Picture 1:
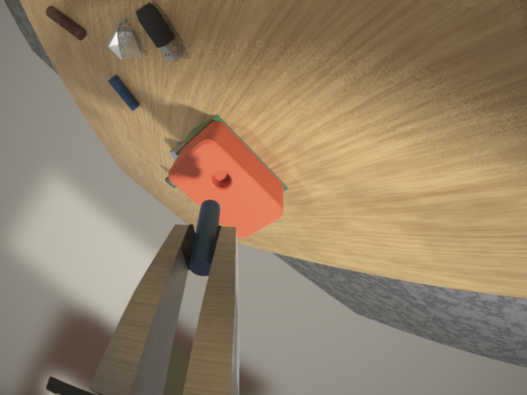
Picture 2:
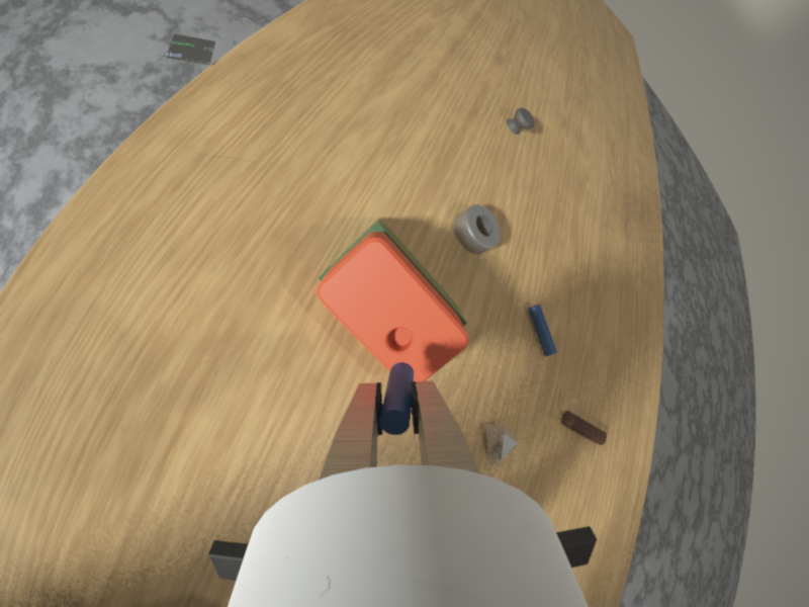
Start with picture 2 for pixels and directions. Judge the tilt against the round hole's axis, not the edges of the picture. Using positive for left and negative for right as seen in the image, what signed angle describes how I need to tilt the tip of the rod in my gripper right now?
5°

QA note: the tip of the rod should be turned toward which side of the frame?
Left

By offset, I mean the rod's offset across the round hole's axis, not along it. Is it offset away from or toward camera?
Away
